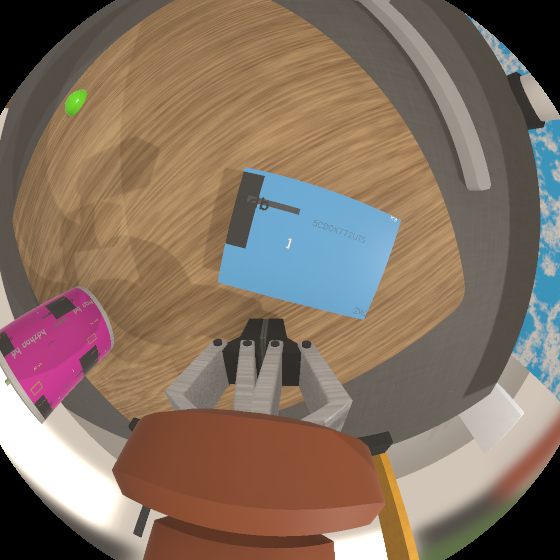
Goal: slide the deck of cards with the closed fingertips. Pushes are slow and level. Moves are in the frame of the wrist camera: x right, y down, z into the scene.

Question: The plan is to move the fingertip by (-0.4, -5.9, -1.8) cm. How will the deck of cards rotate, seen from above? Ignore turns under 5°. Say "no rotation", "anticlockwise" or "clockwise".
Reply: clockwise

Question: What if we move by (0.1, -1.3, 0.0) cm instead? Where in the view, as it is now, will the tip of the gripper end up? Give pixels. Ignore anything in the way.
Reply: (267, 314)

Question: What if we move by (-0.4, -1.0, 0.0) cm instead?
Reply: (260, 319)
